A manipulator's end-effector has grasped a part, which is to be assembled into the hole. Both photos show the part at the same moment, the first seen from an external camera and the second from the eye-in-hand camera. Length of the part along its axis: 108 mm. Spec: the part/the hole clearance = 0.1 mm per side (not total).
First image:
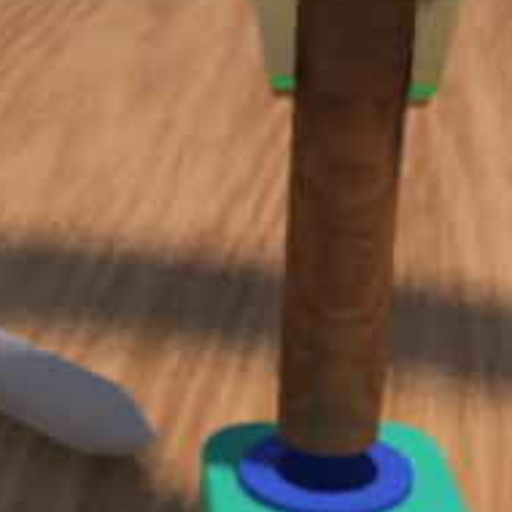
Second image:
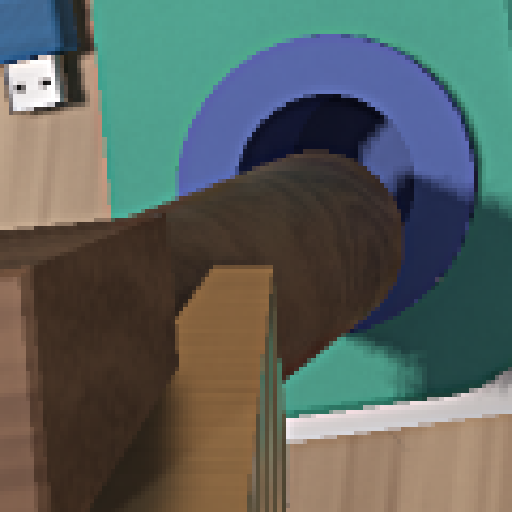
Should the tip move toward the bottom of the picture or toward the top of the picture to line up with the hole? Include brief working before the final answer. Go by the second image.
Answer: Tip at (314, 242), hole at (325, 184)
Gap along the axis ≈ 4.6 mm
Pushed straight in, it lands at (324, 238)
Its miss has a component of 53.8 px toward the bottom of the picture
Scale that way ≈ 9.18 px/mm
Offset = 53.8 / 9.18 = 5.9 mm
So: up
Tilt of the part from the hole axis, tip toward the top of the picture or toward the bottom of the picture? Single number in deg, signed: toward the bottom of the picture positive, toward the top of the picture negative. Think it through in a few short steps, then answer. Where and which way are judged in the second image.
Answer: Tip at (314, 242)
50 mm back along its center line: (161, 329)
If it were straight, that would be at (167, 312)
The difference has a component of 16.3 px toward the bottom of the picture
At about 12.18 px/mm, that's 16.3 / 12.18 = 1.3 mm
Its rear end leans asin(1.3 / 50) = 1° that way, so its tip points toward the top of the picture
So: -1
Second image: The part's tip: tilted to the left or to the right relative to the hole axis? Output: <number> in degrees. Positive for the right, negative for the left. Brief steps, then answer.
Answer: Tip at (314, 242)
50 mm back along its center line: (161, 329)
If it were straight, that would be at (167, 312)
The difference has a component of 5.8 px to the left
At about 11.9 px/mm, that's 5.8 / 11.9 = 0.5 mm
Its rear end leans asin(0.5 / 50) = 1° that way, so its tip points to the right
So: 1
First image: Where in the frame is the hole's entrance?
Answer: (326, 468)
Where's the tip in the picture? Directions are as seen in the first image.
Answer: (327, 432)
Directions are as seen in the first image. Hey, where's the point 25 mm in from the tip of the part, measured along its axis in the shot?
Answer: (335, 309)
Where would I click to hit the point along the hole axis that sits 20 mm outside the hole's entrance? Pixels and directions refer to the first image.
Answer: (332, 372)
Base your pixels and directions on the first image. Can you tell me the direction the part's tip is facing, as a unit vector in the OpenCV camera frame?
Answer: [-0.10, 0.86, 0.49]
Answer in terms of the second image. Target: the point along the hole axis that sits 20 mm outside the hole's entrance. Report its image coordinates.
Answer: (277, 201)
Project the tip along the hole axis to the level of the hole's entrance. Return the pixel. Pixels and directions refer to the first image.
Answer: (326, 454)
